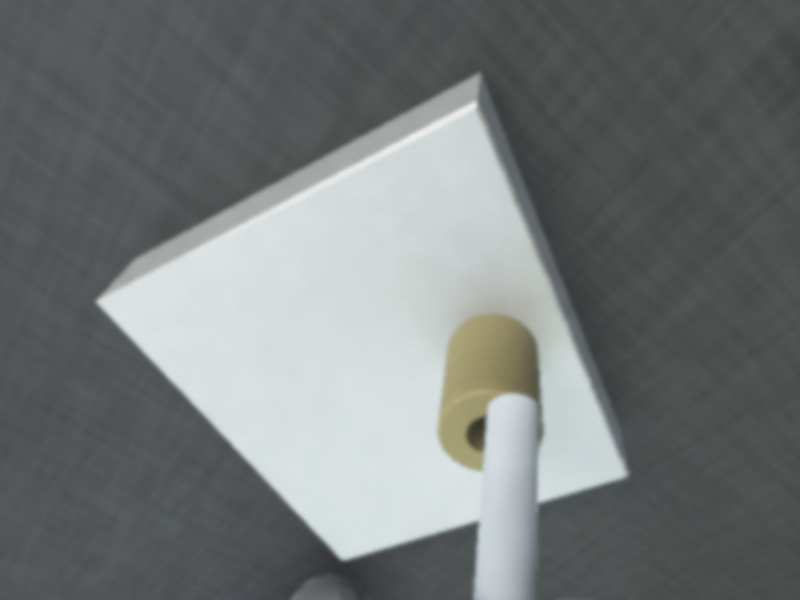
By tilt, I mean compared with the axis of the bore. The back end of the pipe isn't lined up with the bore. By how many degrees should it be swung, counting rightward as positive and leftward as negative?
+2°
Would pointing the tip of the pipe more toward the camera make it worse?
Yes
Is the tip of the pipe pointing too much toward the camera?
Yes
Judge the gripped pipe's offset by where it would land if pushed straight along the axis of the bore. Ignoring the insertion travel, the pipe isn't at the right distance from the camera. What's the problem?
It's too close to the camera.
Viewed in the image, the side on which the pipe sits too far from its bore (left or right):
Right
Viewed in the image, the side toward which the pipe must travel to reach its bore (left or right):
Left
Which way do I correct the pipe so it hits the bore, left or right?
left
